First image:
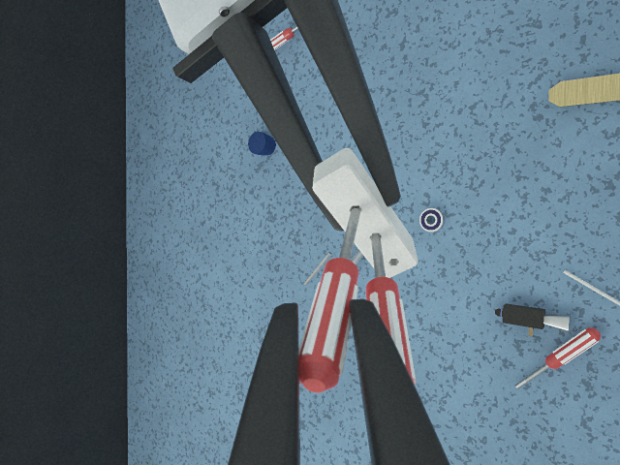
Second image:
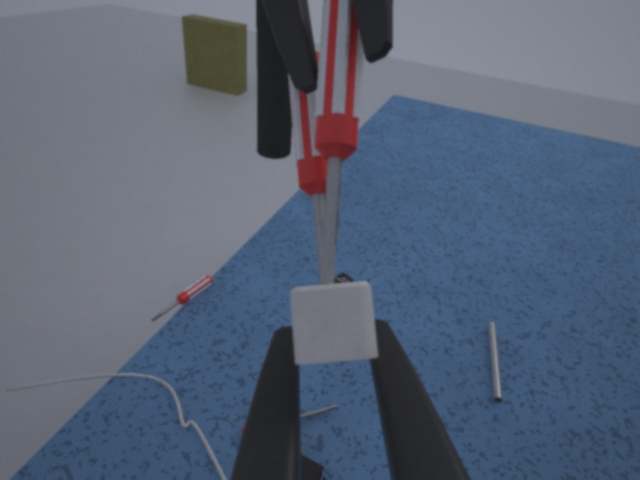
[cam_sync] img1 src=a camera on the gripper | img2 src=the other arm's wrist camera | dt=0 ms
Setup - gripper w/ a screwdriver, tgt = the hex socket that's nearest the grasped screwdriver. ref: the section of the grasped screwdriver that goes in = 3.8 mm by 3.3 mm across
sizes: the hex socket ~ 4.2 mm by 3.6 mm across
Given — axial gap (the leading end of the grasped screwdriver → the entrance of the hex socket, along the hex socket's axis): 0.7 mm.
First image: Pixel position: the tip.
(355, 211)
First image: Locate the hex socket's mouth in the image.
(355, 210)
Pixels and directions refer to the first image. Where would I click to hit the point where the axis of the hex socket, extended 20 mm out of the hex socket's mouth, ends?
(357, 240)
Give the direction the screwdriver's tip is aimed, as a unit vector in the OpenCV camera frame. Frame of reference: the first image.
[0.21, -0.58, 0.78]
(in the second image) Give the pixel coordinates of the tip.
(327, 284)
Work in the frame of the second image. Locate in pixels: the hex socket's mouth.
(327, 287)
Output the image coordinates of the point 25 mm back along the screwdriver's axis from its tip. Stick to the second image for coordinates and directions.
(333, 186)
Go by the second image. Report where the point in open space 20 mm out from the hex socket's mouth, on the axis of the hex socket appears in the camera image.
(320, 209)
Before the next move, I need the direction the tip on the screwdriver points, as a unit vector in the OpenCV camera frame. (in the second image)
[-0.06, 0.99, -0.08]
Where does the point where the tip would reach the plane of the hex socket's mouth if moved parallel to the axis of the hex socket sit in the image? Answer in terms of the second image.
(327, 287)
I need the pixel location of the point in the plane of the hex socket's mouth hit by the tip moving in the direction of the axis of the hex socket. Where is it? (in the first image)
(355, 210)
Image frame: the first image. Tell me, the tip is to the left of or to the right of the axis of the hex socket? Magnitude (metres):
0.0001 m right
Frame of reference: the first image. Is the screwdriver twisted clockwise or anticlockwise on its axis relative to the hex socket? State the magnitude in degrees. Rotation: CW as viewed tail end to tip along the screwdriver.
Unclear from this view: somewhere between 29° clockwise and 1° clockwise. A closer look or another angle would help.
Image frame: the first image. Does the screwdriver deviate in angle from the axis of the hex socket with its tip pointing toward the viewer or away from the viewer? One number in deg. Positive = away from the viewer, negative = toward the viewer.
-1
